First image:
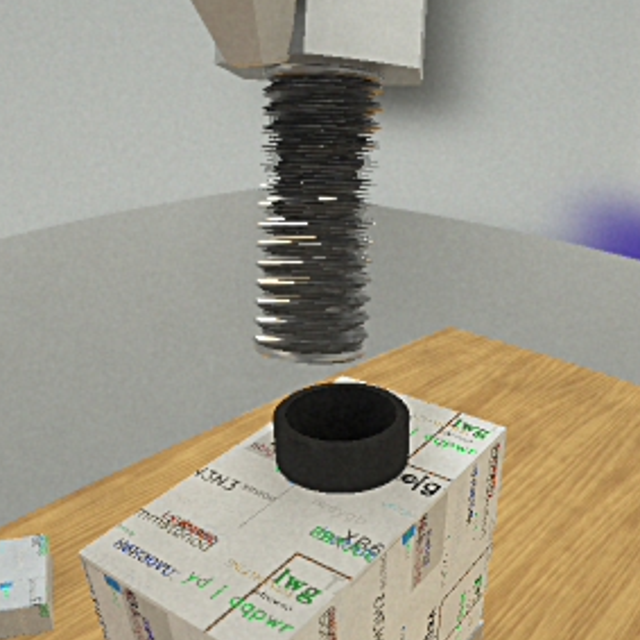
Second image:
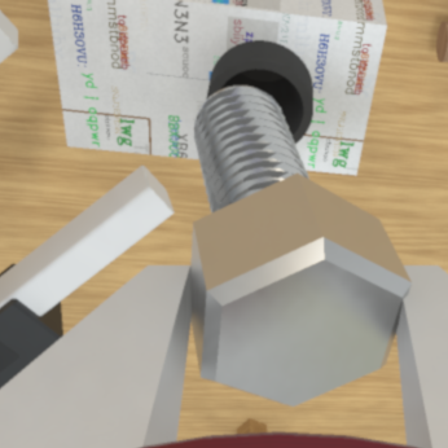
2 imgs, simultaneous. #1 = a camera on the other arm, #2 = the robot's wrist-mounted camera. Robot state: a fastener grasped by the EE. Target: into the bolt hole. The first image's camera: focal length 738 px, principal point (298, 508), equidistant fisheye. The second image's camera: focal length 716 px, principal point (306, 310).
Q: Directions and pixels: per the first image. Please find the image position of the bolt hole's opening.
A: (341, 412)

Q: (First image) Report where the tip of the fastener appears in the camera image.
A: (309, 351)

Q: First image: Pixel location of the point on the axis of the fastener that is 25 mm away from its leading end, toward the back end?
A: (316, 205)

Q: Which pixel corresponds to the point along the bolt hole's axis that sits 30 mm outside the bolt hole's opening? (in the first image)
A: (336, 253)

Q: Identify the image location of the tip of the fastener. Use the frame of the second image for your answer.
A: (238, 126)

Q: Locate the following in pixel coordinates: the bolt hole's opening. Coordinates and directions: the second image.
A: (259, 110)

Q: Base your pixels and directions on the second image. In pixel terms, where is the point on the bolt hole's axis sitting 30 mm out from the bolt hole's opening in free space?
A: (253, 185)

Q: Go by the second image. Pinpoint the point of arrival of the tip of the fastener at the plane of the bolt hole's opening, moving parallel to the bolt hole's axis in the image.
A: (241, 96)

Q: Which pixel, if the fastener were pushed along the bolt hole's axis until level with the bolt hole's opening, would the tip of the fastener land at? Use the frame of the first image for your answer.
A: (312, 417)

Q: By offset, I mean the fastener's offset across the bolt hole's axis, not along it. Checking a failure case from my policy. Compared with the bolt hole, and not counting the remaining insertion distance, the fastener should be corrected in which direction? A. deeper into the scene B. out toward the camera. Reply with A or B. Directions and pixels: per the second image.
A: A

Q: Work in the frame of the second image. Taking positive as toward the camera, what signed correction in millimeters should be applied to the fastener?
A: -3.0 mm

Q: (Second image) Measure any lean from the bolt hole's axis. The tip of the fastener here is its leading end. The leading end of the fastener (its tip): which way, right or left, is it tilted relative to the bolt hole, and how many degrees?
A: Left, 13°

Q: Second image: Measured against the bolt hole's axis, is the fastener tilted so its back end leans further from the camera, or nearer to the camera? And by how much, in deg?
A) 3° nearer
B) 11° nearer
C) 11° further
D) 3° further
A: A

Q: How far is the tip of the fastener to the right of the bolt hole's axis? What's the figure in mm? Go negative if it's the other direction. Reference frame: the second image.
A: -4.5

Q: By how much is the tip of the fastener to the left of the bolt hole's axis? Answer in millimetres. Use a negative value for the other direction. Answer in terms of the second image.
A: 4.5

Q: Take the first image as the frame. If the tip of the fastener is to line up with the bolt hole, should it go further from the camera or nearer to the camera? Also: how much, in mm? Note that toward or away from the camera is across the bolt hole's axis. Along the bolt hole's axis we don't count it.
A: 1.6 mm further
